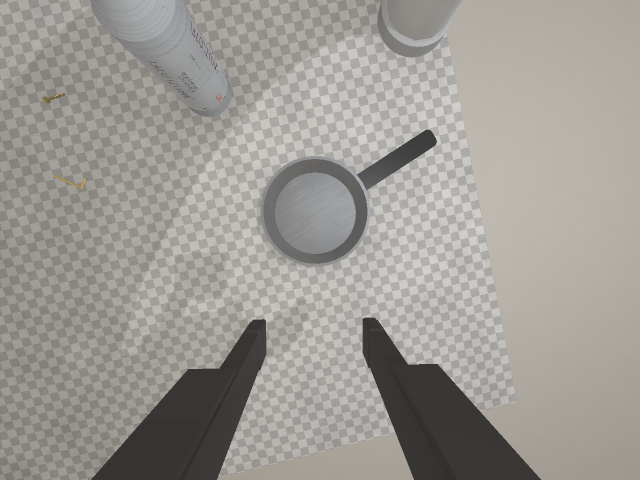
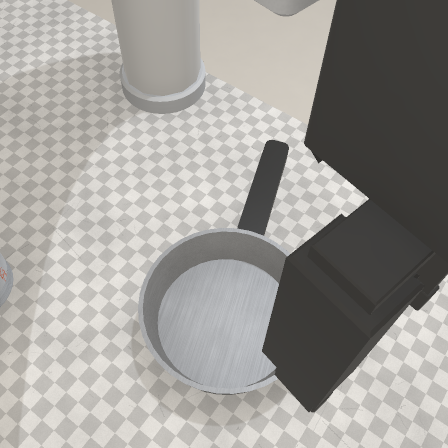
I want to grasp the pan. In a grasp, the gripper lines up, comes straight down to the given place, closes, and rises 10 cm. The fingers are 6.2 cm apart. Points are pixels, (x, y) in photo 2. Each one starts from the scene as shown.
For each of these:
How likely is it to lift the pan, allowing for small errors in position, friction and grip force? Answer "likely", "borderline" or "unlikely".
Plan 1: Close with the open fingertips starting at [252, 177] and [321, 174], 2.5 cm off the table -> borderline
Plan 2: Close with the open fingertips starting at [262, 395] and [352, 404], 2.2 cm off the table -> unlikely
